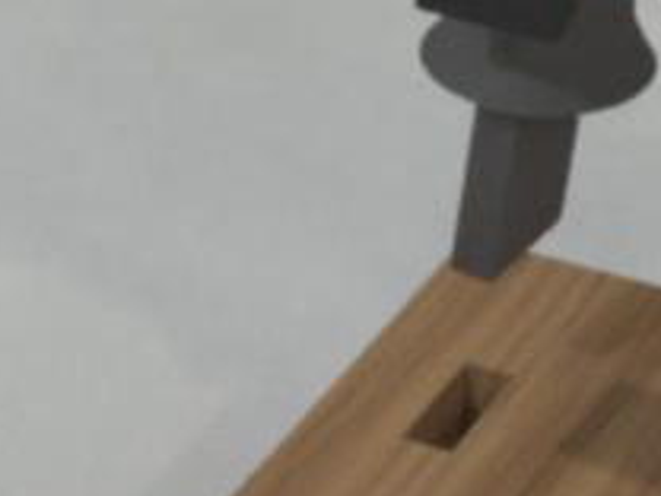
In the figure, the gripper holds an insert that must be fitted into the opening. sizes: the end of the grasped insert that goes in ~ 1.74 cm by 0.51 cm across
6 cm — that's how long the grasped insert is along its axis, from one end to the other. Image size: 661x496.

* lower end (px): [505, 245]
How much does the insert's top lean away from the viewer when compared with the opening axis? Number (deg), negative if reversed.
-0.6
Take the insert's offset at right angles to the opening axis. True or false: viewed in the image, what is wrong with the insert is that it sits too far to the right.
True
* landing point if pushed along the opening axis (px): [490, 382]
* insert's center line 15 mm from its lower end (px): [525, 127]
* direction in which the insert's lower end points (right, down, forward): [-0.02, 0.81, 0.58]
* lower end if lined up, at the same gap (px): [473, 269]
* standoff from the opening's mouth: 0.018 m
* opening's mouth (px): [458, 406]
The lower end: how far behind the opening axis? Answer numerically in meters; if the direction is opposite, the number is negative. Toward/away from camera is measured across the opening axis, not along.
0.006
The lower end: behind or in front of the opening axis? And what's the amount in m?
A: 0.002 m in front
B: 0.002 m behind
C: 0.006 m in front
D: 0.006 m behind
D
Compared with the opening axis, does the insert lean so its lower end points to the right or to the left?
left
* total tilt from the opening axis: 3.0 degrees
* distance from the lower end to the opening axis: 0.007 m
